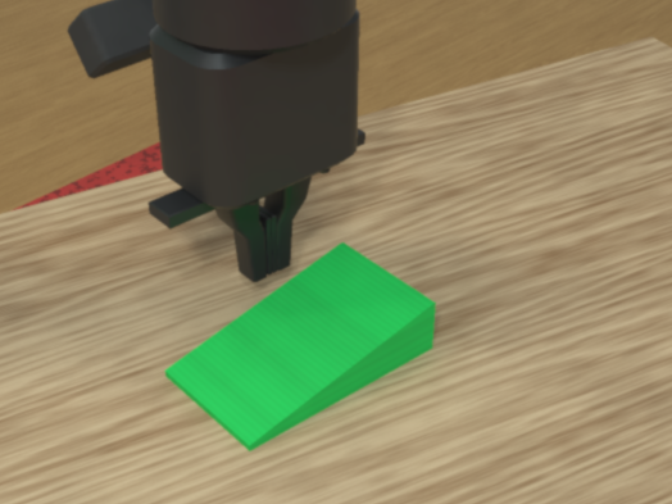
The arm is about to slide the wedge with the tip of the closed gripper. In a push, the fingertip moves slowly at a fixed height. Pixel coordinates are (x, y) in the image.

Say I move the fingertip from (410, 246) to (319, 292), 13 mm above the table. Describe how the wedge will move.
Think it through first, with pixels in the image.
In the image, it goes mostly left.
The center of mass is at (322, 334). Projected to the push's height, it's at (322, 323).
The push's line passes above the center of mass.
Pushing left, above the center of mass, turns it counterclockwise.
Answer: It slides, and turns counterclockwise by about 15° (seen from above).
